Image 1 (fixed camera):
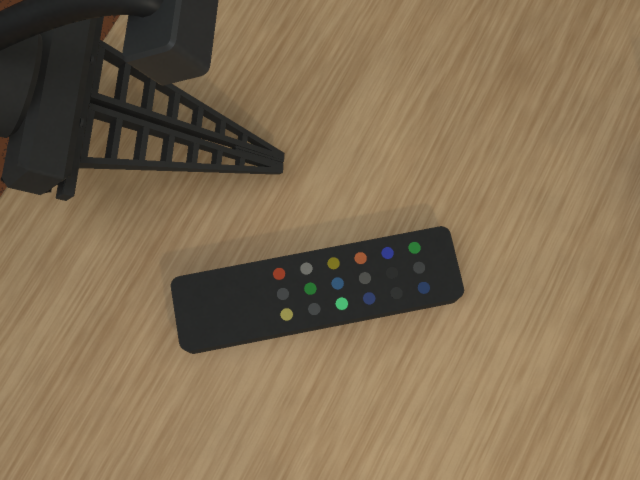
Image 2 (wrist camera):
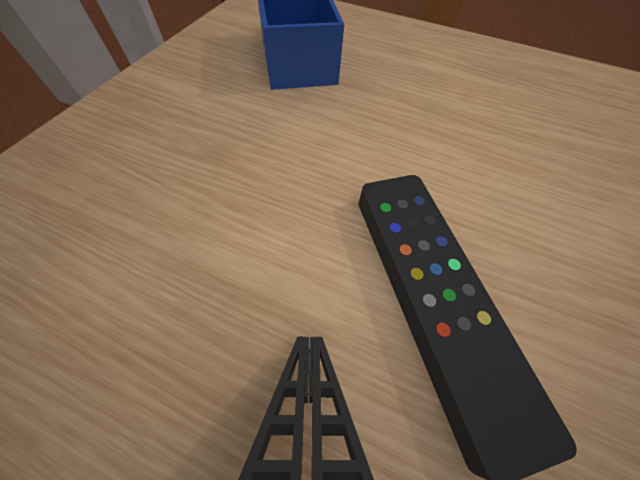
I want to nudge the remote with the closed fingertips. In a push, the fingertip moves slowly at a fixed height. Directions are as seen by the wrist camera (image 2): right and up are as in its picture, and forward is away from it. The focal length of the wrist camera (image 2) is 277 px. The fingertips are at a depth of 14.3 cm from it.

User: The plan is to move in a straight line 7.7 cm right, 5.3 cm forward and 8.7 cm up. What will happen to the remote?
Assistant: It slides, and turns clockwise by about 25° (seen from above).

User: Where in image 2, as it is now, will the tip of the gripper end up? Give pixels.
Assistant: (420, 189)

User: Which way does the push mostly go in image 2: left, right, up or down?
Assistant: up

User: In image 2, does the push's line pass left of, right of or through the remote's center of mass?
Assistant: Left of it
